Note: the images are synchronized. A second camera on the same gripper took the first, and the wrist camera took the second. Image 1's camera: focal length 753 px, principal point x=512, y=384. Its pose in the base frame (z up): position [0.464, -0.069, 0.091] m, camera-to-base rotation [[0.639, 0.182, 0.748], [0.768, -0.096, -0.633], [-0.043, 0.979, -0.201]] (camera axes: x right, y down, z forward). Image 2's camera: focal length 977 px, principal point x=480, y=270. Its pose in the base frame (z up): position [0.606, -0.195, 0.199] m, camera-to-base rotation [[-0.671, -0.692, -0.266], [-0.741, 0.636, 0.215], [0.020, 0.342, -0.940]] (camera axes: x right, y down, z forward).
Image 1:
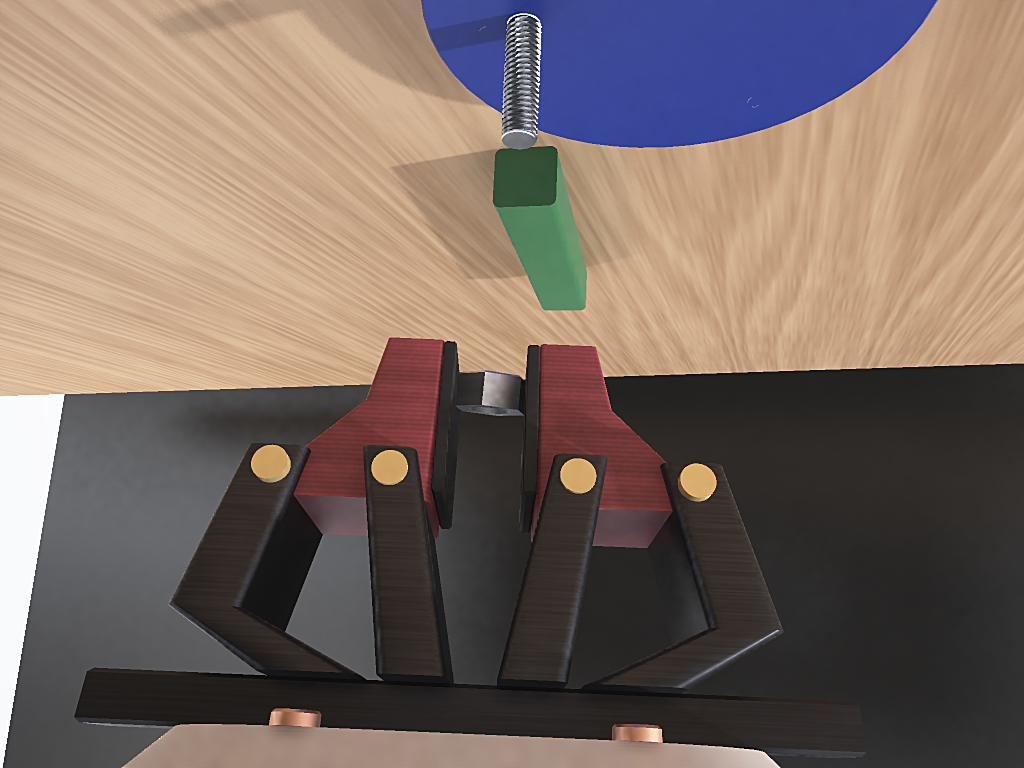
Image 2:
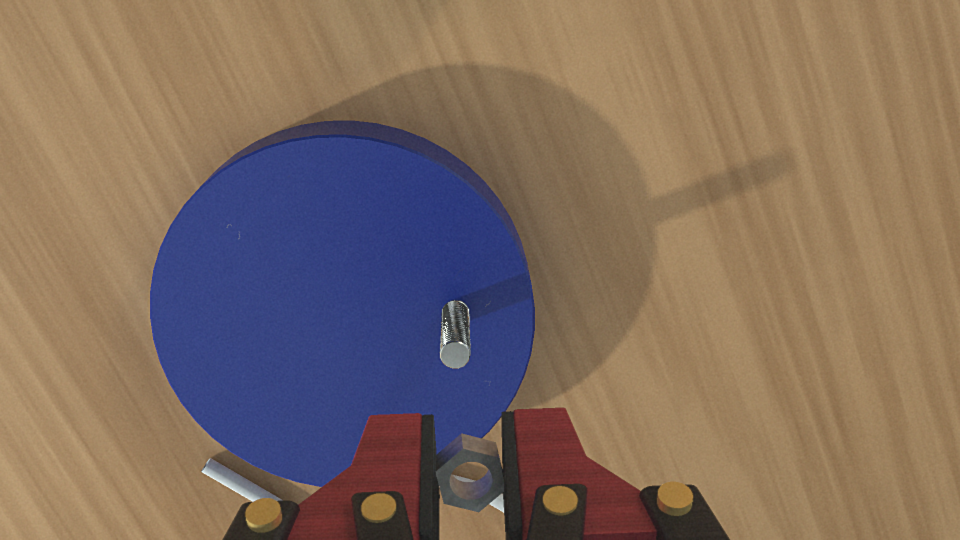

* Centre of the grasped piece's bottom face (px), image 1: x=492, y=377
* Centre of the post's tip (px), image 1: x=518, y=140
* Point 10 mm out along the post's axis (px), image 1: x=516, y=198
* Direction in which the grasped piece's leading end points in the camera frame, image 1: [0.09, -0.98, 0.17]
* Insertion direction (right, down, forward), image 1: [0.04, -0.98, 0.20]
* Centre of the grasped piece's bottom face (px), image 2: x=469, y=463
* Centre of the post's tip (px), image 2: x=455, y=355
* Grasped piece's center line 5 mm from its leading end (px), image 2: x=471, y=480
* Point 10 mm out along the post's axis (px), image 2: x=454, y=378
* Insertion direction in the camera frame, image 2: [-0.02, -0.34, 0.94]
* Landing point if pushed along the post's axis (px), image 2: x=467, y=356
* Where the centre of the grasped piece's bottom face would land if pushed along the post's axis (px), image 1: x=504, y=139

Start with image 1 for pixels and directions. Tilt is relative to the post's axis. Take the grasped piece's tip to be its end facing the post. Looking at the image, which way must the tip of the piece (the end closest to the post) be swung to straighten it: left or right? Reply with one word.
left

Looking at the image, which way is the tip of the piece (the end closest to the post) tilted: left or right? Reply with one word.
right

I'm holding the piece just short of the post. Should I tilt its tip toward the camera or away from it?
Away from the camera.

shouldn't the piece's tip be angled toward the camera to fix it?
no

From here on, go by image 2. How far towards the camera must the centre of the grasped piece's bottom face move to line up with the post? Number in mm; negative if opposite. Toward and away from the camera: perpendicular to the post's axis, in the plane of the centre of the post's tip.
0.2
